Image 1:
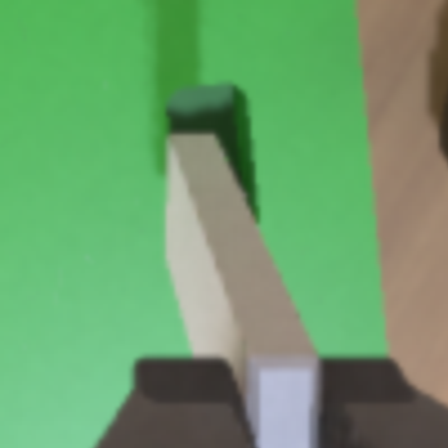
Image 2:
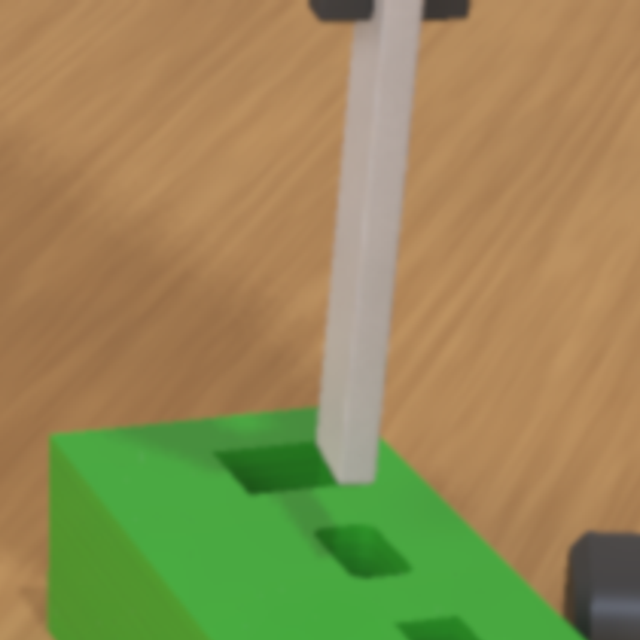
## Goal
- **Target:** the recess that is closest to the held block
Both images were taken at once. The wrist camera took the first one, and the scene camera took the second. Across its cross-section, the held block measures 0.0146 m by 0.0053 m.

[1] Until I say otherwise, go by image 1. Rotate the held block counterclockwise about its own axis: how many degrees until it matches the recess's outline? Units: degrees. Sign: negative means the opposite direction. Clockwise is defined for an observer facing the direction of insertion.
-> 6.9
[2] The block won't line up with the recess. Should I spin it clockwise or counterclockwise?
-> Spin it 6.9° counterclockwise.
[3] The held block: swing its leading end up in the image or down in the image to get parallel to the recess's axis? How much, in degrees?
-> Down, 2.6 degrees
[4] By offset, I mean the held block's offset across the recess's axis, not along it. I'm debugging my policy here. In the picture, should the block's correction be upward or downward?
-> Upward
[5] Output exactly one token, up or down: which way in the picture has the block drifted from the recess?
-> down
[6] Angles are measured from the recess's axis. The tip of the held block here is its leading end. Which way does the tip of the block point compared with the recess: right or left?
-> Left
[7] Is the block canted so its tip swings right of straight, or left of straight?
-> Left
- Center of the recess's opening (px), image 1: [213, 164]
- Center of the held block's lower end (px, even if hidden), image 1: [189, 196]
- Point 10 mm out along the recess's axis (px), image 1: [219, 180]
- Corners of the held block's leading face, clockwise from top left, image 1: [172, 137], [209, 137], [207, 253], [170, 253]
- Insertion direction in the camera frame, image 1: [0.03, -0.17, 0.98]
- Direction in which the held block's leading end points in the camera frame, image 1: [0.00, -0.22, 0.98]
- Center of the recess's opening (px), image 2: [362, 550]
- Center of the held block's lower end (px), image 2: [344, 466]
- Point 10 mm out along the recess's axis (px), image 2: [366, 486]
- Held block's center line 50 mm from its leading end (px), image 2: [376, 130]
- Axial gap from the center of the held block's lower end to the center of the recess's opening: 0.014 m
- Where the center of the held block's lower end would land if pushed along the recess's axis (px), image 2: [340, 555]
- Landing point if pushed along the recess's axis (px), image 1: [183, 172]
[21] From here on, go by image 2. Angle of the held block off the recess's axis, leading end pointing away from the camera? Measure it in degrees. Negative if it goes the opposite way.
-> 2.1
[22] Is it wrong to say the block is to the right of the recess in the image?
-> Yes
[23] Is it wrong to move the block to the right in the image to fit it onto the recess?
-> No
